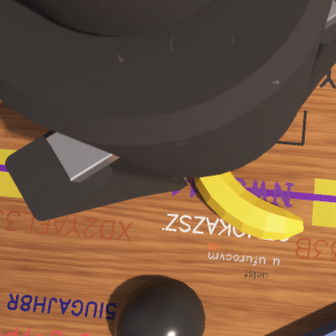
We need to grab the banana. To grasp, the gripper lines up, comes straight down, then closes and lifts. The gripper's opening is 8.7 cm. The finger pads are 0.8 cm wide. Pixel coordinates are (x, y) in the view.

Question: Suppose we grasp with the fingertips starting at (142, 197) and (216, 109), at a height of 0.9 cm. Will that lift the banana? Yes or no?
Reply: No
